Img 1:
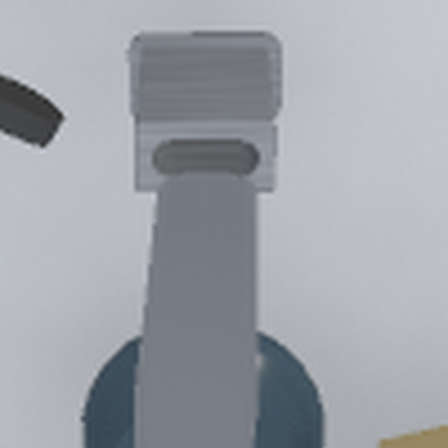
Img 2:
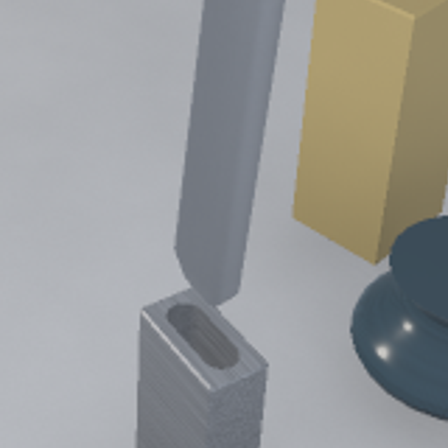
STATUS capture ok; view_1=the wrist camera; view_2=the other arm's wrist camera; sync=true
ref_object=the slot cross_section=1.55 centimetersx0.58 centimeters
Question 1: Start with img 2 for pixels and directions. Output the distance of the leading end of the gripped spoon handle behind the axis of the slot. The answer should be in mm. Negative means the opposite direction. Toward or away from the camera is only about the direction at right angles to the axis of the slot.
0

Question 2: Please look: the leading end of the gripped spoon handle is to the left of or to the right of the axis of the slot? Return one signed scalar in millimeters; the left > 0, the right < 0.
0

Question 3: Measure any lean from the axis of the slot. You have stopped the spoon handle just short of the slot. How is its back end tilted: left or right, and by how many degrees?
Right, 3°

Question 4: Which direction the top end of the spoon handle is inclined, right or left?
It is inclined to the right.
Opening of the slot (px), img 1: (205, 158)
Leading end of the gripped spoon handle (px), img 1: (208, 181)
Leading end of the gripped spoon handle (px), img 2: (203, 288)
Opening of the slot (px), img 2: (202, 335)
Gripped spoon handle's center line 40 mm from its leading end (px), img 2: (234, 62)
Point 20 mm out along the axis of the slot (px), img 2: (209, 234)
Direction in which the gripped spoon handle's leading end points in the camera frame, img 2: [-0.09, 0.83, 0.54]
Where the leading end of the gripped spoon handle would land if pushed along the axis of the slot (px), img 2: (200, 334)
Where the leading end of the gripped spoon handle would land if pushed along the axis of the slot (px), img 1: (207, 157)
